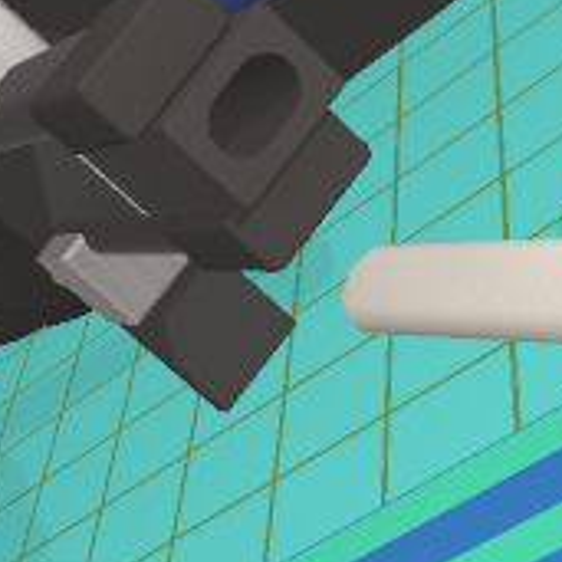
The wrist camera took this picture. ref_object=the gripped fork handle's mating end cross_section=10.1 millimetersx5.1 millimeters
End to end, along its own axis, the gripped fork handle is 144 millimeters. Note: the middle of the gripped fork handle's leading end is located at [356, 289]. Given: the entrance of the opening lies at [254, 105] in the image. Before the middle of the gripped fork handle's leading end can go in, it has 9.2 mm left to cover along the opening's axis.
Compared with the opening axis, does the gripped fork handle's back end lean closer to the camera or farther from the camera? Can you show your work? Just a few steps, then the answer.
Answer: If it were straight, the gripped fork handle would be seen about 26° from end-on
It's seen about 32° from end-on
Its back end leans 32 - 26 = 6° farther from the camera, so its leading end points closer to the camera
Final answer: Farther
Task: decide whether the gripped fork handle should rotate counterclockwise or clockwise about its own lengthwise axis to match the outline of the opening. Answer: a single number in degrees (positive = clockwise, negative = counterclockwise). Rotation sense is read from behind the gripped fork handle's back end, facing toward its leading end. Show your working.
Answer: Across its leading end, its midline runs from [349, 314] to [363, 264]
Matched to the opening, that would run from [341, 309] to [371, 268]
So it's rolled about 23° counterclockwise
Final answer: 23
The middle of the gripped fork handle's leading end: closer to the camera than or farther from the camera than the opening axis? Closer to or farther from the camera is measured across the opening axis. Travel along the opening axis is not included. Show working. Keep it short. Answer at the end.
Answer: Leading end at [356, 289], opening at [254, 105]
Gap along the axis ≈ 9.2 mm
Pushed straight in, it lands at [322, 287]
Its miss has a component of 54.2 px farther from the camera
Scale that way ≈ 7.73 px/mm
Offset = 54.2 / 7.73 = 7.0 mm
Final answer: Farther
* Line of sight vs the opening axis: 23°
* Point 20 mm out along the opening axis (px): [327, 87]
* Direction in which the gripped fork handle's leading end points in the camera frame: [-0.36, -0.09, 0.93]
